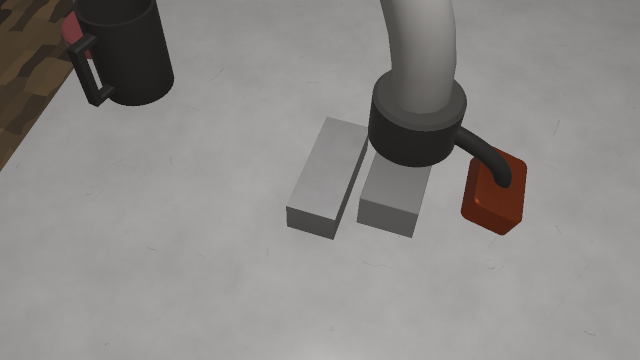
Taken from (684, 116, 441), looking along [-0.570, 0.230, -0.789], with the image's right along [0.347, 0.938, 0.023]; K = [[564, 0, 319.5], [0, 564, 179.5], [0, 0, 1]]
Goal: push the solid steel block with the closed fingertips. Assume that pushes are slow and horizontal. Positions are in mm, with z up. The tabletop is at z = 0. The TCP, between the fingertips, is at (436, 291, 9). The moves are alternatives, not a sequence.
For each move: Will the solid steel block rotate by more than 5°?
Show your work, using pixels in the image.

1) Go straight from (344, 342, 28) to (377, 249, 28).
Center of mass: (329, 175)
Path: (403, 122) to (328, 169)
The line of the push goes through the center of mass.
The fingertip meets that side 58° from head-on, so it slides along it, and the force ends up right of the center of mass.
That turns it counterclockwise.
Answer: Yes

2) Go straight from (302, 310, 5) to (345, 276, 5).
Center of mass: (329, 175)
Path: (356, 117) to (342, 153)
Looking along the push, its line passes 1 mm left of the center of mass.
That leaves almost no lever to turn it.
Answer: No
